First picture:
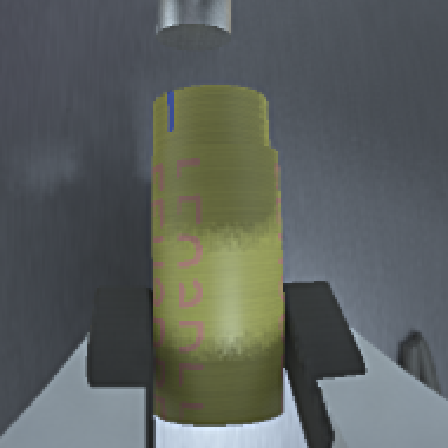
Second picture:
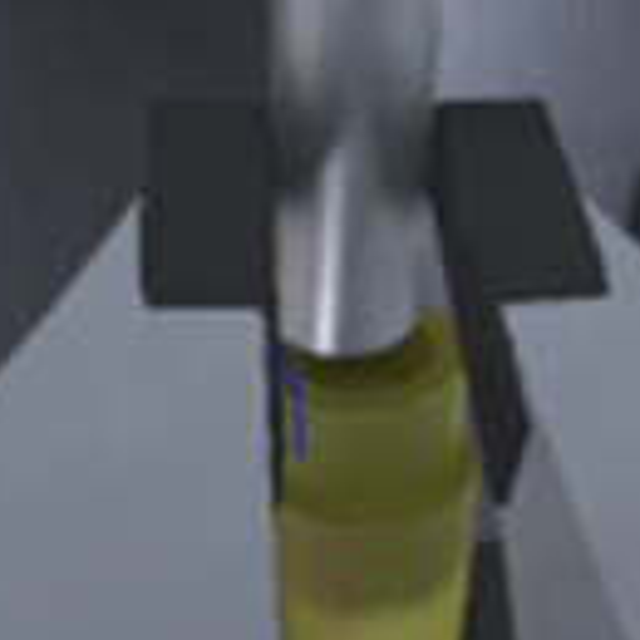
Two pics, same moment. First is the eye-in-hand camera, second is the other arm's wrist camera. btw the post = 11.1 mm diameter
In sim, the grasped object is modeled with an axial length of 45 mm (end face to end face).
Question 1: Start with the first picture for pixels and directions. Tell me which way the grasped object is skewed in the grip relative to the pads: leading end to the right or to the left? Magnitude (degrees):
0 deg

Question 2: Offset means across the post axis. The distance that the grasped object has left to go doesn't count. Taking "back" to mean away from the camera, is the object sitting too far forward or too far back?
too far back

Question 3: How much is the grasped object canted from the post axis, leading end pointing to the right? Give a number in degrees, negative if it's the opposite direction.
-3

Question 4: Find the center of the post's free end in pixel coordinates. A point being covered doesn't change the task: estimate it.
(193,37)

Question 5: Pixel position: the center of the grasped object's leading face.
(210,102)

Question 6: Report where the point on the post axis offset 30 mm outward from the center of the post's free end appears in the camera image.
(188,247)

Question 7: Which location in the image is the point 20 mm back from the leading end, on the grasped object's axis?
(213,236)

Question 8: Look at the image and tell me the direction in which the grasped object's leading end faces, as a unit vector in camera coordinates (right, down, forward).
[-0.01, -0.96, 0.27]

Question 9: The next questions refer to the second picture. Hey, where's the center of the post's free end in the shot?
(340,307)

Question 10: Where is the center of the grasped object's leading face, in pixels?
(361,349)

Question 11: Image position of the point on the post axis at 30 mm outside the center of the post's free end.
(322,559)

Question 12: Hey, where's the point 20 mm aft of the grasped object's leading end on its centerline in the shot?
(359,514)

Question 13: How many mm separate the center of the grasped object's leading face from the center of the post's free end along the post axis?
8.5 mm

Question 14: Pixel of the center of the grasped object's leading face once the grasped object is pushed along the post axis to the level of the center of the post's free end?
(367,268)

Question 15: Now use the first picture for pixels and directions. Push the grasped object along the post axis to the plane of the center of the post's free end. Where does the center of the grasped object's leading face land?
(210,49)

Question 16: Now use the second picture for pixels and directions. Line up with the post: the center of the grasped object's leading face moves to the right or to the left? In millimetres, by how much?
1.8 mm left

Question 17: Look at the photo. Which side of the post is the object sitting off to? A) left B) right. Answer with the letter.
B

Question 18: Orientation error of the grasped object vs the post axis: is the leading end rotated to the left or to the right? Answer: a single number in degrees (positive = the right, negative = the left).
-3

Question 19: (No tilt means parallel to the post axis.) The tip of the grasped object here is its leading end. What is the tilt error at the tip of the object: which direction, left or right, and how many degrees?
Left, 3°
